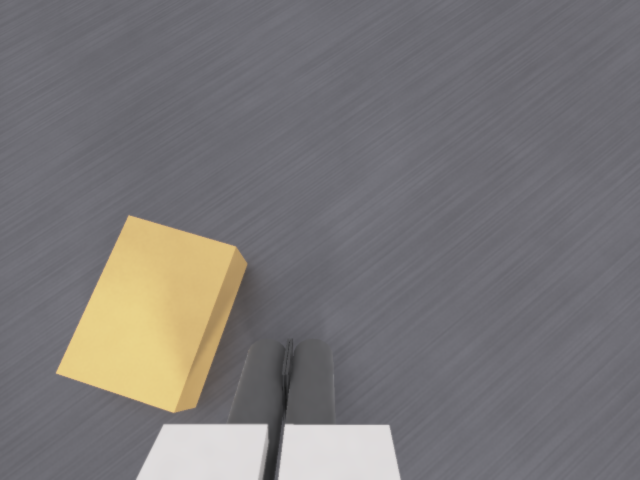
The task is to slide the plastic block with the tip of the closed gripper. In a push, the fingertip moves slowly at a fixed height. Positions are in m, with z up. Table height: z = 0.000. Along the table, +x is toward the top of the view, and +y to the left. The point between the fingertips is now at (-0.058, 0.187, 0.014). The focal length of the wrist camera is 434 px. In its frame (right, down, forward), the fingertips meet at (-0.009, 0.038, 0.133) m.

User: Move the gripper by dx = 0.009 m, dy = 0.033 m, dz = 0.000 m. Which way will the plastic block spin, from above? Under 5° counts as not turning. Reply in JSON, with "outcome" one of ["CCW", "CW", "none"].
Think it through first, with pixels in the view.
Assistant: The push goes from (290, 365) to (184, 337).
In the view, it goes mostly left.
The center of mass is at (162, 312).
The push's line passes below the center of mass.
Pushing left, below the center of mass, turns it clockwise.
Answer: {"outcome": "CW"}

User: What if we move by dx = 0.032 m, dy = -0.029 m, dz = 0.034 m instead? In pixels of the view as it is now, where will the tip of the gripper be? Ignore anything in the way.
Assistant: (396, 231)
